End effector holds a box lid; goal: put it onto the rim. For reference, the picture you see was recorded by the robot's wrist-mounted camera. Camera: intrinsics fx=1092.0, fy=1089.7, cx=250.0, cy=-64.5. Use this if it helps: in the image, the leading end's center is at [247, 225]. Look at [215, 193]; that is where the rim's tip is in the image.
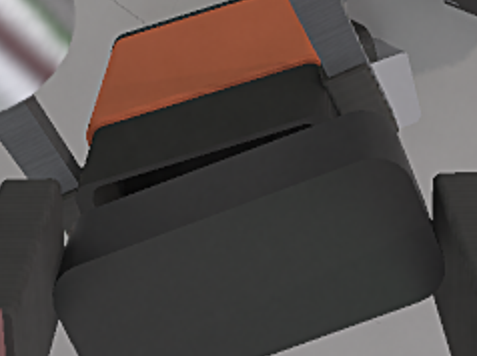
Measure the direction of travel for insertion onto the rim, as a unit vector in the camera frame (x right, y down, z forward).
[-0.01, -0.25, 0.97]

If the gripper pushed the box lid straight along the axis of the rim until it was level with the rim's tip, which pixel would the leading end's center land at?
[246, 159]

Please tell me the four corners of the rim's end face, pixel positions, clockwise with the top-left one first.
[70, 189], [329, 110], [358, 198], [105, 273]

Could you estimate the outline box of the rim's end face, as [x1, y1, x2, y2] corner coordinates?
[70, 110, 358, 273]

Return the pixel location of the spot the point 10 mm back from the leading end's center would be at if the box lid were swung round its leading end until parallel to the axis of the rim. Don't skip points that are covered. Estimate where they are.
[248, 266]

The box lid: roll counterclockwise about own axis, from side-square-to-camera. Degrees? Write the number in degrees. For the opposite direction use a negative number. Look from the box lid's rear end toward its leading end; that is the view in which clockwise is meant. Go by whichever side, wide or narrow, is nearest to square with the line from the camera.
21

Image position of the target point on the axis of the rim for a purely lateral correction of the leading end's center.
[211, 263]

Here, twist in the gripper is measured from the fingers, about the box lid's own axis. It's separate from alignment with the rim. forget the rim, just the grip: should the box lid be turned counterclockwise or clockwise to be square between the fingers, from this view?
clockwise

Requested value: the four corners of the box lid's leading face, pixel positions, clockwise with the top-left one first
[57, 221], [383, 98], [436, 229], [119, 344]

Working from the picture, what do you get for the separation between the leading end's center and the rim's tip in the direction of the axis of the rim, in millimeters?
19.7 mm

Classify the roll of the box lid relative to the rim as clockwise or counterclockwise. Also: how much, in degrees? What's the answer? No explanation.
Counterclockwise, 4°

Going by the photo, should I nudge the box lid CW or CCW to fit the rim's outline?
Nudge it 4° CW.

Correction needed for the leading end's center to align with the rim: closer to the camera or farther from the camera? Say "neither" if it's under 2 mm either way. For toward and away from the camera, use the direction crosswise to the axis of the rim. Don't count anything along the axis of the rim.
Farther

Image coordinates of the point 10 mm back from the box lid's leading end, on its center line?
[248, 266]

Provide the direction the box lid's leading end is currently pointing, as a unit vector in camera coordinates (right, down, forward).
[-0.01, -0.25, 0.97]

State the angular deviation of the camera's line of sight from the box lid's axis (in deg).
30°

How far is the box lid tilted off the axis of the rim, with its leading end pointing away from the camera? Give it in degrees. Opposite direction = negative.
0
